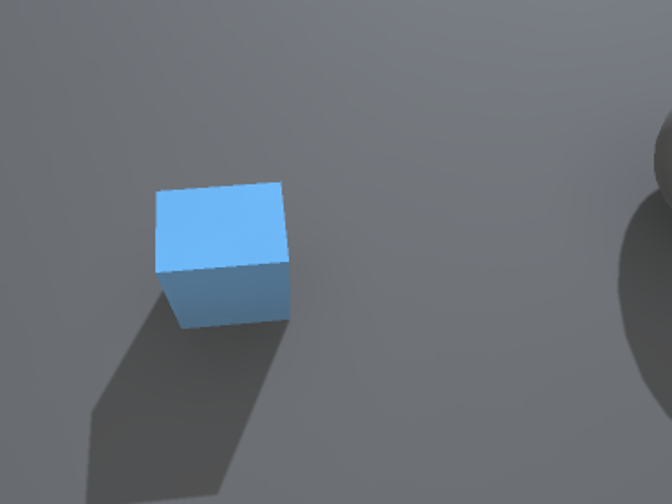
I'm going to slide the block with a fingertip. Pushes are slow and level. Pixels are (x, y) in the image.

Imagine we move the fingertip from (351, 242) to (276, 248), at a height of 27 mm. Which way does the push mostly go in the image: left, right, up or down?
left

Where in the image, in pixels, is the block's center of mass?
(228, 260)

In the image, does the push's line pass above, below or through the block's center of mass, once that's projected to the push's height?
Through it

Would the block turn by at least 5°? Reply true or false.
false
